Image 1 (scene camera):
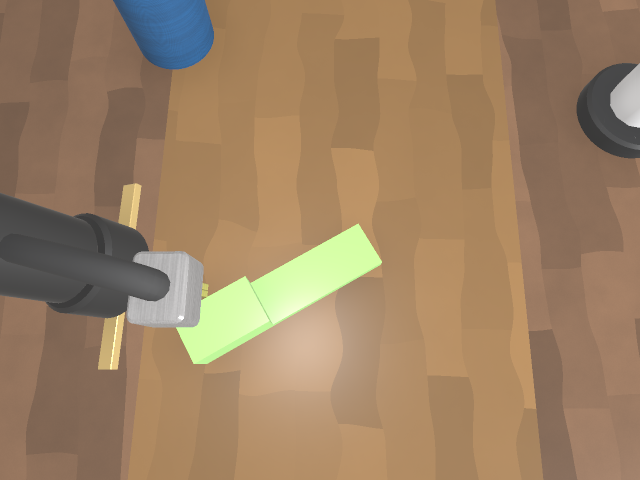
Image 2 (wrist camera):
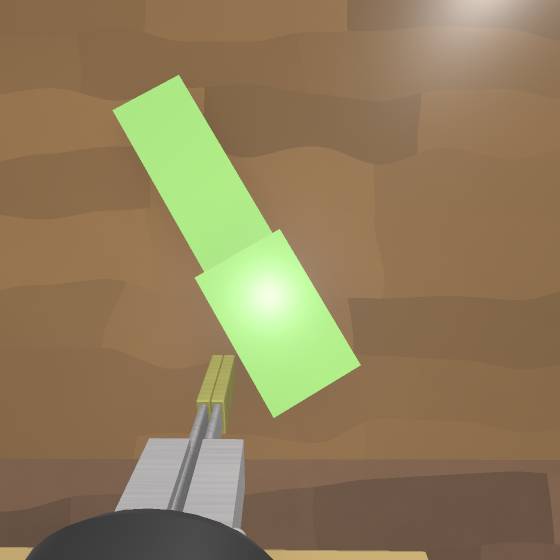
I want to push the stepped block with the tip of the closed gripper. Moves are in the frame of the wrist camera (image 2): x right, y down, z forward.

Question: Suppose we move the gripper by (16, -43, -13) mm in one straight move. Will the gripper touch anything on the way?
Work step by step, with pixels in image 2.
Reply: Path of the gripper's tip: (224, 369) to (255, 281)
Height above the table: 10 mm to 27 mm
After 10 mm, a finger hits the stepped block at (240, 337).
Answer: Yes

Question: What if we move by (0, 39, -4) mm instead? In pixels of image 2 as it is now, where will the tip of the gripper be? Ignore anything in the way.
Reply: (222, 453)

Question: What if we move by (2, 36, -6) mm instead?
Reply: (226, 450)
